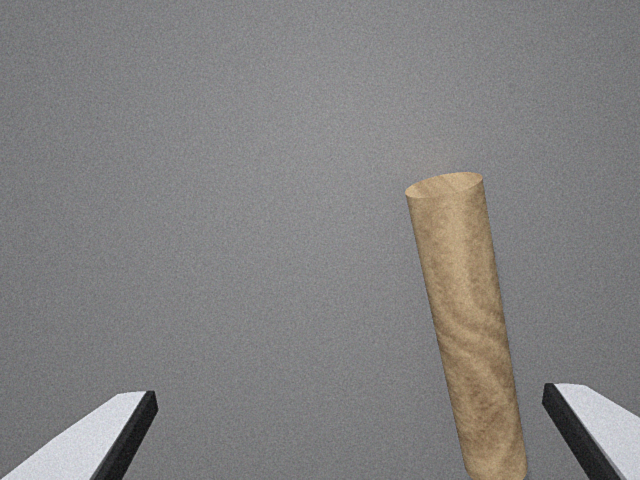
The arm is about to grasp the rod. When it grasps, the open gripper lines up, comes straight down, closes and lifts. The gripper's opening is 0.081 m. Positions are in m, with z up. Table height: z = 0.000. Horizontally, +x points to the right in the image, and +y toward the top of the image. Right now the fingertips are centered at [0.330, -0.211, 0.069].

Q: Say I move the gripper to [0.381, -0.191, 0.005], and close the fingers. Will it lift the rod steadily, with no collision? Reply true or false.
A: true
